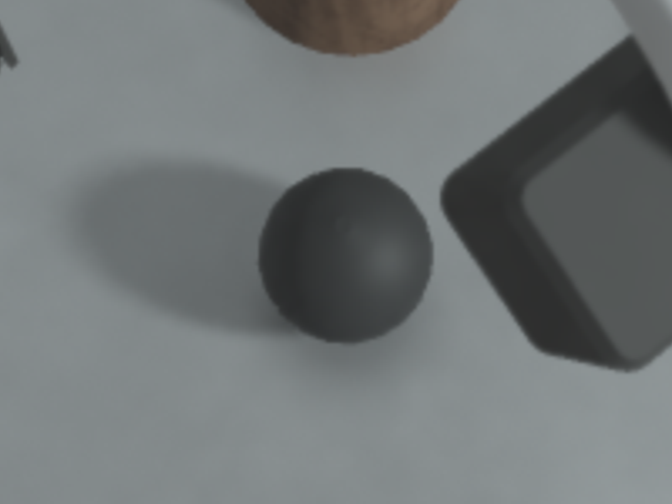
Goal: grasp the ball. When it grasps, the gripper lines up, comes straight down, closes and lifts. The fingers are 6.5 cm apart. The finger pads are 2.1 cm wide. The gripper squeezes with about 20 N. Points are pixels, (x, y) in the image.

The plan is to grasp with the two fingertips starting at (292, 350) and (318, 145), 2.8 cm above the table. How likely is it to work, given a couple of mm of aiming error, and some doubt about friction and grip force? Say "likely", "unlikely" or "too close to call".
likely
